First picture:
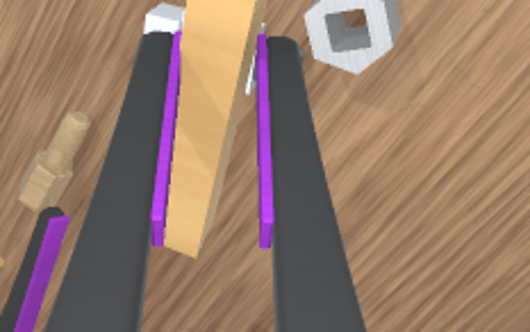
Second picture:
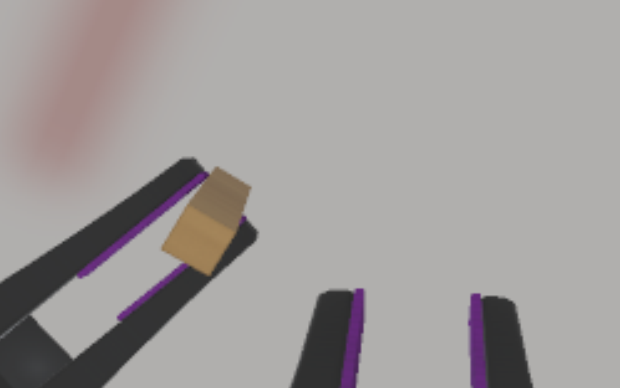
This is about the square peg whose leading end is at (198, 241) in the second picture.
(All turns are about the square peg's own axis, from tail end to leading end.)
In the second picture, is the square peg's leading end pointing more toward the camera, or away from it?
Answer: toward
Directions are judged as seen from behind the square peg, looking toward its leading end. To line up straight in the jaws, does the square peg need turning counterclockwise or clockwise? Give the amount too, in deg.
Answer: counterclockwise, 19°
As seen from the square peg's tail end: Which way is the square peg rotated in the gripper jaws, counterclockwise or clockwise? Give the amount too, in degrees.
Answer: clockwise, 19°
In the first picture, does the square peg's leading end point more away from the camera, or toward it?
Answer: away
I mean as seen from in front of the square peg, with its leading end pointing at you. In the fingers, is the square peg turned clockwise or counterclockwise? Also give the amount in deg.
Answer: counterclockwise, 19°
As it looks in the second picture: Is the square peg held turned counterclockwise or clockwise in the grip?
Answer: counterclockwise
